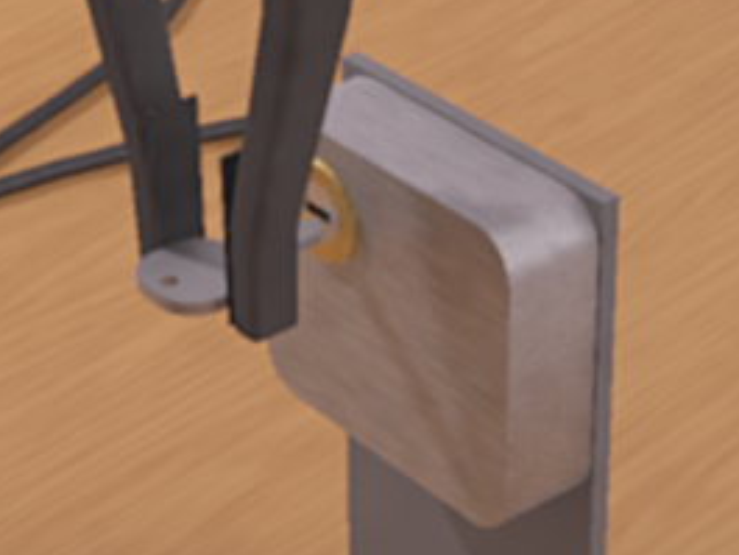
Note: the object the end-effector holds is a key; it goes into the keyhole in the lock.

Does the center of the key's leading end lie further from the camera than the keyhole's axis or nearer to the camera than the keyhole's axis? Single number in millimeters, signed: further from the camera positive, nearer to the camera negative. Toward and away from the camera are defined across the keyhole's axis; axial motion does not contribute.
-0.1
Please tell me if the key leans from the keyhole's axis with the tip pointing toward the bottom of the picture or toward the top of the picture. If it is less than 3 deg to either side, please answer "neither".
neither
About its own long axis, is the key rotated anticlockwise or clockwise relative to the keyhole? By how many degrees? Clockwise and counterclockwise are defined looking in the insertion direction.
Hard to tell from this view: probably between 20 deg clockwise and 14 deg anticlockwise. I'd look again from closer, or from another side.
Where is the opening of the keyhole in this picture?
(318, 212)
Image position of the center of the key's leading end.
(319, 226)
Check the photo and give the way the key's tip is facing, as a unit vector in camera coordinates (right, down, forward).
[0.81, -0.30, 0.51]
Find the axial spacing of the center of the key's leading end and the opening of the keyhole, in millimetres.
1.3 mm
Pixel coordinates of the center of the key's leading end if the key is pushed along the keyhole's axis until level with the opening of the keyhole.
(323, 224)
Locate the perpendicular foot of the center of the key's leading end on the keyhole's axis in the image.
(313, 214)
